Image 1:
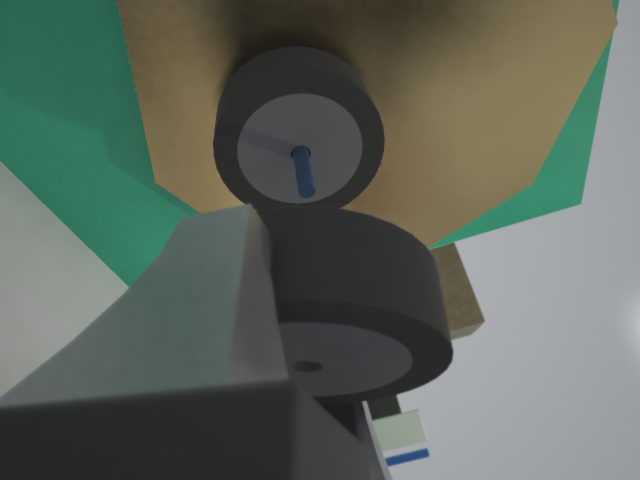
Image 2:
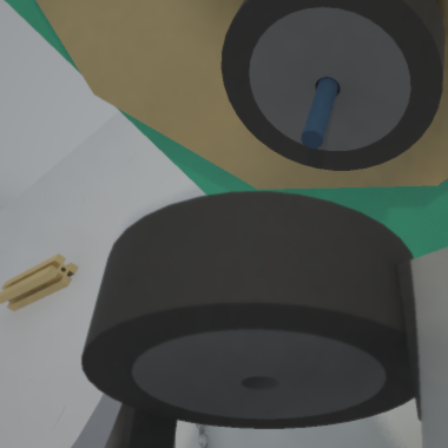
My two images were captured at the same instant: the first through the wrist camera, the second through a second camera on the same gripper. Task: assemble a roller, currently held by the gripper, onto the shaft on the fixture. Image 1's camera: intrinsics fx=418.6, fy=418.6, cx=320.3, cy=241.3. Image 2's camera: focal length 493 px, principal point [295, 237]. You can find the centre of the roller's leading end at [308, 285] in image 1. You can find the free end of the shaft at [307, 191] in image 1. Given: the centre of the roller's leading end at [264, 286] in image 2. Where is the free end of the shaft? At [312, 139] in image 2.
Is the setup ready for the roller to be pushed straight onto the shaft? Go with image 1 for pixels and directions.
Not yet. Swing the roller's tail end 8° right and 10° towards the camera, pivoting on its leading end. Move the roller 3 mm right and 3 mm away from the camera. Then push it straight on.
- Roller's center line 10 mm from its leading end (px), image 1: [307, 333]
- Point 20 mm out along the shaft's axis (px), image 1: [315, 244]
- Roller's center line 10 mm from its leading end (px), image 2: [262, 343]
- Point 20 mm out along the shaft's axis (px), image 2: [290, 212]
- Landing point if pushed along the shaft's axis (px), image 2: [305, 152]
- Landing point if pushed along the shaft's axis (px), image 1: [294, 184]
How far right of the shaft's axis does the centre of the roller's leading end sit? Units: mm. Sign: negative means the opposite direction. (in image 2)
0
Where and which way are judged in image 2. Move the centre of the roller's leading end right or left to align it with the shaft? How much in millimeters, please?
0 mm
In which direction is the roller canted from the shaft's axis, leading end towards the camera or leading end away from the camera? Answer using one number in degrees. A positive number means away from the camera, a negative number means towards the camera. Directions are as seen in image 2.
-1
